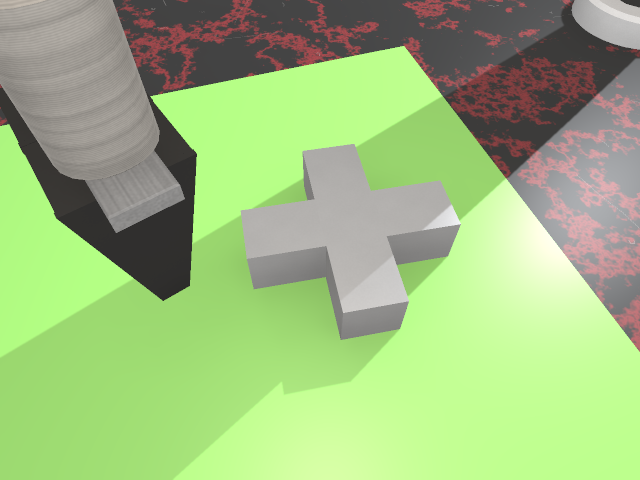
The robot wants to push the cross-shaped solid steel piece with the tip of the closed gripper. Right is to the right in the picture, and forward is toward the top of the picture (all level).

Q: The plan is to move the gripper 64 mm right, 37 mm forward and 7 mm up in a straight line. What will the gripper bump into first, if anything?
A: The cross-shaped solid steel piece
